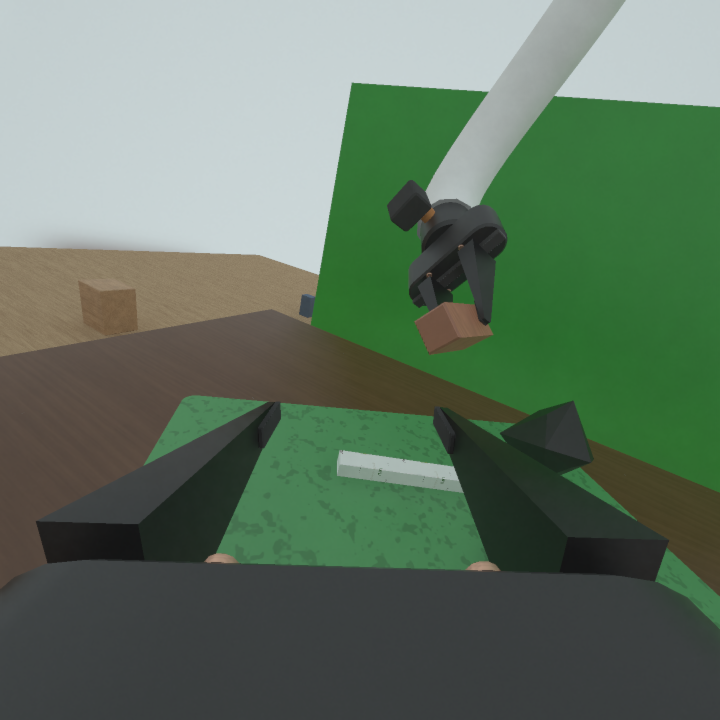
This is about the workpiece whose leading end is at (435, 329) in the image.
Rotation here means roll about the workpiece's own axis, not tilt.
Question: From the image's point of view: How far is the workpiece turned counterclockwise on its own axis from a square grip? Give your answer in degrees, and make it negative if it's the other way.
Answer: -4.8
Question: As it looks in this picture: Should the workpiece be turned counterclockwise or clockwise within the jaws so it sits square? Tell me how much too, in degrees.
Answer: Counterclockwise, 4.8°
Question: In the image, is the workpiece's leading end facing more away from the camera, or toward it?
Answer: Toward
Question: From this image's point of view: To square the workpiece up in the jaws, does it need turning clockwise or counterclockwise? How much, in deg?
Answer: Counterclockwise, 4.8°
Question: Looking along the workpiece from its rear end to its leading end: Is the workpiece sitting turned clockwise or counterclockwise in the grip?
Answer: Counterclockwise
